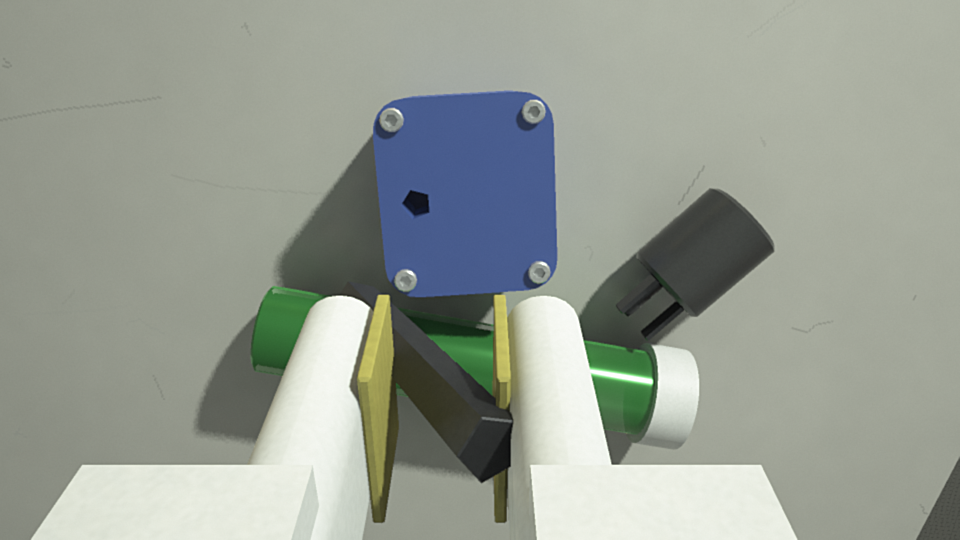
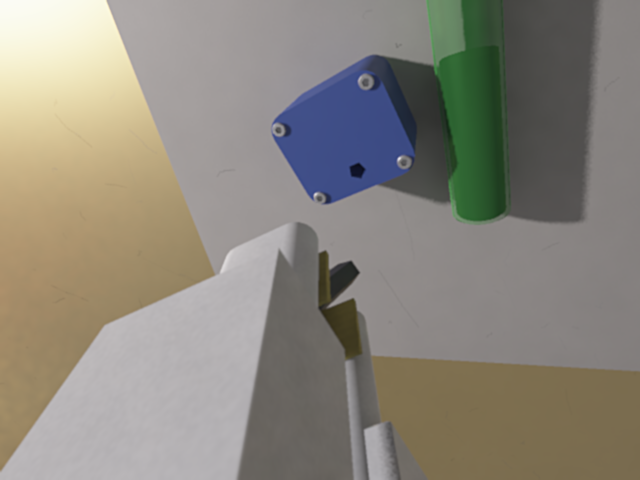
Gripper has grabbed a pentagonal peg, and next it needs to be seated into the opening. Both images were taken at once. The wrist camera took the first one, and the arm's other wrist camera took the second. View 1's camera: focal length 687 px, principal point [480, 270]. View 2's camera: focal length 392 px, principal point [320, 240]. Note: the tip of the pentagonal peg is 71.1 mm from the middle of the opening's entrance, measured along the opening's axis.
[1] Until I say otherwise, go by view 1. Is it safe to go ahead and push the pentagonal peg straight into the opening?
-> No. Swing the pentagonal peg's tail end 23° left, pivoting on its tip. Roll it 3° counterclockwise, as seen from its tail end. Move the pentagonal peg 6.5 mm right and 5.6 mm up in the image. Then slide it straight in.
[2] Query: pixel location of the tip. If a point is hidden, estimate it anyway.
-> [355, 301]
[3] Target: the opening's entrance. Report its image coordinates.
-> [416, 204]
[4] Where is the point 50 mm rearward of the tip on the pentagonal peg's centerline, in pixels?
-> [465, 418]
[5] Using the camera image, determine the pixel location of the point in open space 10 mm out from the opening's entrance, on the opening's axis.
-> [413, 210]
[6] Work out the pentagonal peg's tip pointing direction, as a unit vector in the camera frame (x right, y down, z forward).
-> [-0.41, -0.23, 0.88]
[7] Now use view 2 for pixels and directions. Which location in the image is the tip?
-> [348, 271]
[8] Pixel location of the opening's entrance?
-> [357, 170]
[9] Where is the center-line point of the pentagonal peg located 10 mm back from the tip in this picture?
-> [337, 280]
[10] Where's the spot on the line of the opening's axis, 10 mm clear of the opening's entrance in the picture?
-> [354, 179]
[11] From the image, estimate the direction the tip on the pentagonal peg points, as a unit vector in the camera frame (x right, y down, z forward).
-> [0.39, -0.19, 0.90]
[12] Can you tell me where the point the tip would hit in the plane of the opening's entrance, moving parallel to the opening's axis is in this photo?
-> [373, 178]
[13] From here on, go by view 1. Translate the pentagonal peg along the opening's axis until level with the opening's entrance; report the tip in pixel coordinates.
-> [393, 224]
